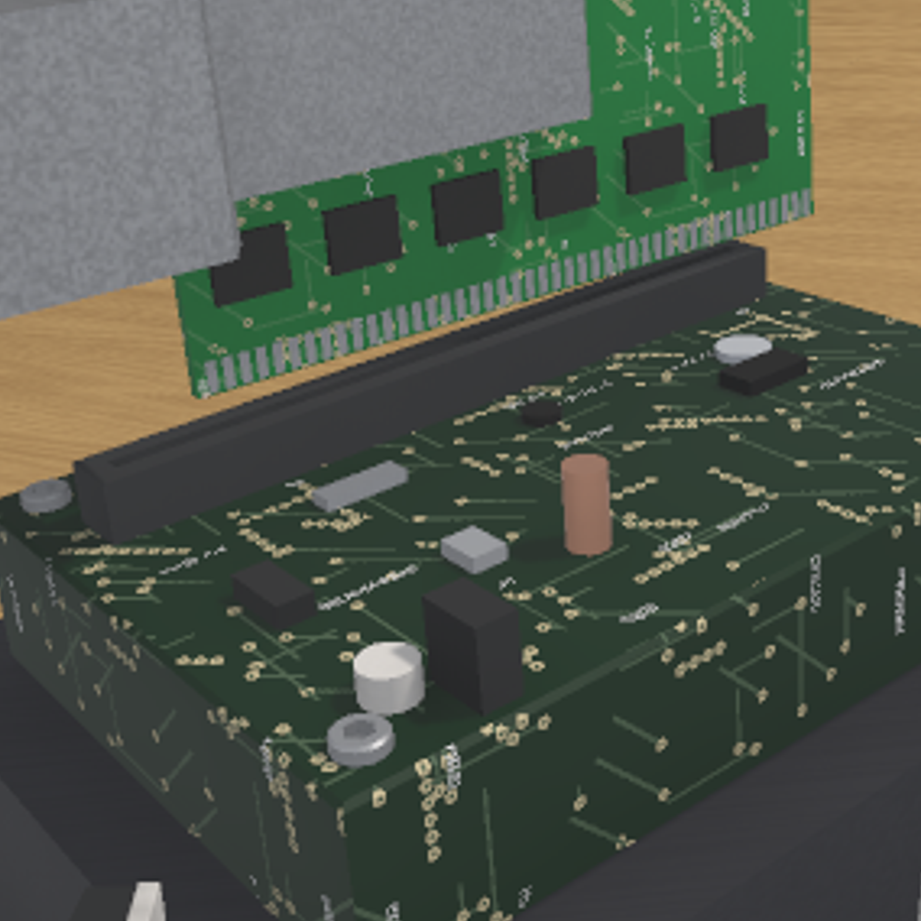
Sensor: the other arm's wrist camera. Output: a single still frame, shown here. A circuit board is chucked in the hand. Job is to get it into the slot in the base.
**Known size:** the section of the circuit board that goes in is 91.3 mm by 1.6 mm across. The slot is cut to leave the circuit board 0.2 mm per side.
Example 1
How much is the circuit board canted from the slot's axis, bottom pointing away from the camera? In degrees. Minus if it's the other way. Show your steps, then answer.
If it were straight, the circuit board would be seen about 70° from end-on
It's seen about 71° from end-on
Its upper end leans 71 - 70 = 1° away from the camera, so its bottom points toward the camera
=> -1

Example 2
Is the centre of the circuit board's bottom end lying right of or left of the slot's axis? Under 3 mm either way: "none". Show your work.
Bottom at (538, 295), slot at (464, 341)
Gap along the axis ≈ 2.6 mm
Pushed straight in, it lands at (539, 315)
Its miss has a component of 77.2 px right
Scale that way ≈ 8.21 px/mm
Offset = 77.2 / 8.21 = 9.4 mm
=> Right

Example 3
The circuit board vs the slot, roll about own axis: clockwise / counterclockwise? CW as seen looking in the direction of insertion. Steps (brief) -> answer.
Across its bottom, its midline runs from (214, 393) to (797, 218)
Matched to the slot, that would run from (229, 401) to (778, 213)
So it's rolled about 5° clockwise
=> Clockwise

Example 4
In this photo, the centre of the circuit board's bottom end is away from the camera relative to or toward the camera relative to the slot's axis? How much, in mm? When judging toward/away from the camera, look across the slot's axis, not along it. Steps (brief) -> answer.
Bottom at (538, 295), slot at (464, 341)
Gap along the axis ≈ 2.6 mm
Pushed straight in, it lands at (539, 315)
Its miss has a component of 19.9 px away from the camera
Scale that way ≈ 2.91 px/mm
Offset = 19.9 / 2.91 = 6.8 mm
=> Away, 6.8 mm

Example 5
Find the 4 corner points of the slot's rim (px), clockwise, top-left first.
(124, 455), (716, 249), (727, 252), (132, 461)

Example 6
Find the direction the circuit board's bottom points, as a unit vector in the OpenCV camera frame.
[0.08, 0.94, 0.34]

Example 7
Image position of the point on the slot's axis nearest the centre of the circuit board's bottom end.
(462, 321)

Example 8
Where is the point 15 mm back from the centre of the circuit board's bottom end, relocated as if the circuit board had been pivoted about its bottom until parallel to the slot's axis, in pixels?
(530, 178)
